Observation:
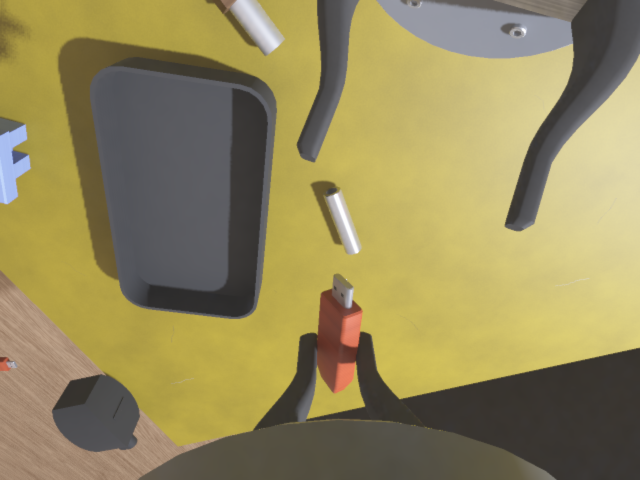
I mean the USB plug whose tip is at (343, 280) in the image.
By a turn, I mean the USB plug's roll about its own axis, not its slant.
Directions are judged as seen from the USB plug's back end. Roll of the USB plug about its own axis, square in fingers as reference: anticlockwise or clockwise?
Clockwise

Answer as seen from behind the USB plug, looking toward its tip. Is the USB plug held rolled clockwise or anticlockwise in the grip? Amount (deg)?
Clockwise, 31 deg

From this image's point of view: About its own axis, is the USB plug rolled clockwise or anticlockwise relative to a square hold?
Anticlockwise

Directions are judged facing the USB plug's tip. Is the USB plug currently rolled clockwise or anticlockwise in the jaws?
Anticlockwise
